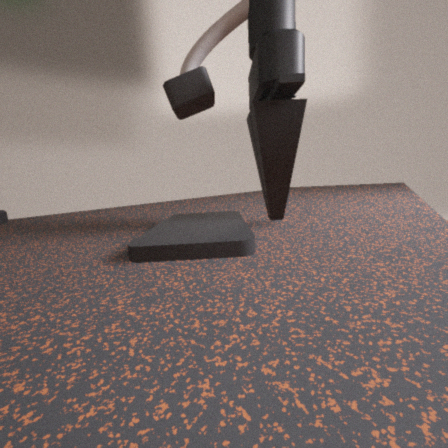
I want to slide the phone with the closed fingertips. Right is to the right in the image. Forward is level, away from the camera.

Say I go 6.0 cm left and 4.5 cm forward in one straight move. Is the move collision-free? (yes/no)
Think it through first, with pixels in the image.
Path of the gripper's tip: (275, 219) to (216, 216)
Height above the table: 0.4 cm to 0.4 cm
After 3.4 cm, a finger hits the phone at (239, 213).
Answer: no
